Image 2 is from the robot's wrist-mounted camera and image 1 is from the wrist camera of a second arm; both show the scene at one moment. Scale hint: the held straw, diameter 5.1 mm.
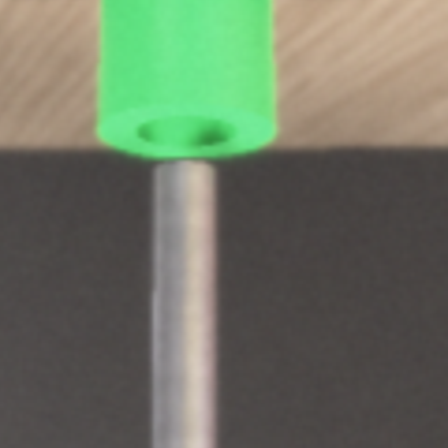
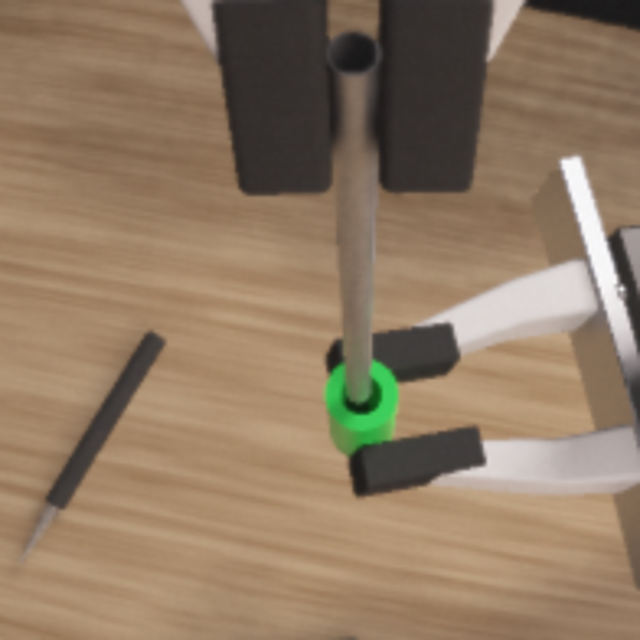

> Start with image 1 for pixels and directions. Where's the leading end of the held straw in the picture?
(184, 169)

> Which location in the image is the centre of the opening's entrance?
(186, 132)

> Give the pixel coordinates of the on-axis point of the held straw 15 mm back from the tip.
(184, 341)

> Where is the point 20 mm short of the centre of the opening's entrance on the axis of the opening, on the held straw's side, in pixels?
(186, 361)

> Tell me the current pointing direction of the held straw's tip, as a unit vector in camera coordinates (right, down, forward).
[0.00, -0.96, 0.29]

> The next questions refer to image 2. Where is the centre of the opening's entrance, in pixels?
(361, 394)

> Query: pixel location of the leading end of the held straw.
(358, 390)

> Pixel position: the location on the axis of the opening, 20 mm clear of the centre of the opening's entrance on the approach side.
(361, 370)

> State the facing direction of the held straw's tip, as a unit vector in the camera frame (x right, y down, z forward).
[0.01, 0.31, 0.95]

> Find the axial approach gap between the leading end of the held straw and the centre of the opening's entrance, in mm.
3.2

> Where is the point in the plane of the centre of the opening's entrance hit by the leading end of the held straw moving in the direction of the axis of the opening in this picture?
(358, 394)

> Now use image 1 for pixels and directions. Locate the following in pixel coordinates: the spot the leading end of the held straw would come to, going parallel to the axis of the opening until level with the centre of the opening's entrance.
(184, 134)

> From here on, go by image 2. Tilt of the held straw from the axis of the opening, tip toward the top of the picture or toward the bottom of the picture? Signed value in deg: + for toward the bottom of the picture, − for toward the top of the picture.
0.0

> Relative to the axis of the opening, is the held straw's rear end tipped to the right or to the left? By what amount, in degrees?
0.0 degrees
